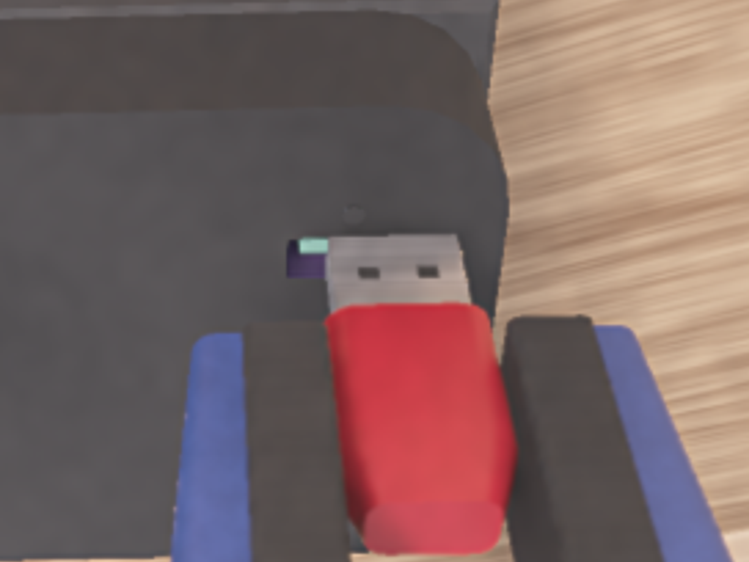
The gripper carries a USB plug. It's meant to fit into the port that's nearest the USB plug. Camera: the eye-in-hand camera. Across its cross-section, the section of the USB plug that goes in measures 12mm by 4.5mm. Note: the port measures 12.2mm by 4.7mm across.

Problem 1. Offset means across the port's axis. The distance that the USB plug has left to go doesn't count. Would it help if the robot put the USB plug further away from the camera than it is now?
Yes

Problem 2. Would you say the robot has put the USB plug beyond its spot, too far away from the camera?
No

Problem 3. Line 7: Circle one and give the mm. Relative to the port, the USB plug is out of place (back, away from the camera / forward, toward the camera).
Forward, toward the camera, 1.2 mm

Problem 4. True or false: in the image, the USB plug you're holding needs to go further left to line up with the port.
True
